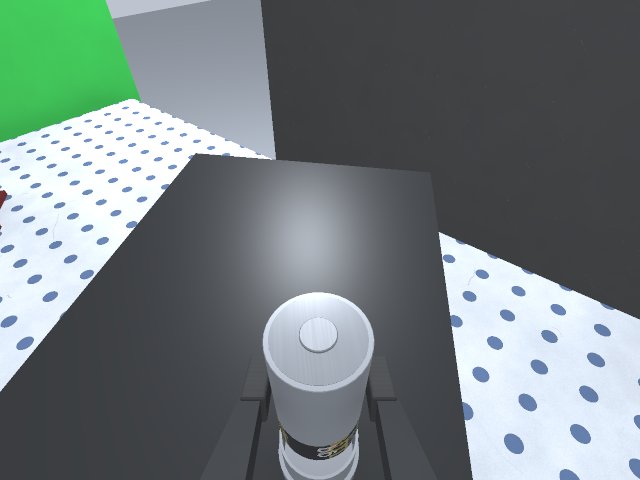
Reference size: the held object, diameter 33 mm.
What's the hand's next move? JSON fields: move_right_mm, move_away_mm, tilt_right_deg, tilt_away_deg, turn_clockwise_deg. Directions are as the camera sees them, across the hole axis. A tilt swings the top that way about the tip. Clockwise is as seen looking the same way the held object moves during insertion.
{"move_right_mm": 0.0, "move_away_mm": -0.2, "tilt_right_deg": 0, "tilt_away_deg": 0, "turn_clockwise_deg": 0}
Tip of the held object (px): [318, 415]
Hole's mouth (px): [318, 432]
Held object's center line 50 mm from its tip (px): [318, 354]
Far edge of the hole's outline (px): [318, 395]
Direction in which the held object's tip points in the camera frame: [0.00, 0.73, 0.68]
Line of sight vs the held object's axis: 20°
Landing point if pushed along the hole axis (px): [318, 432]
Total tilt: 0°
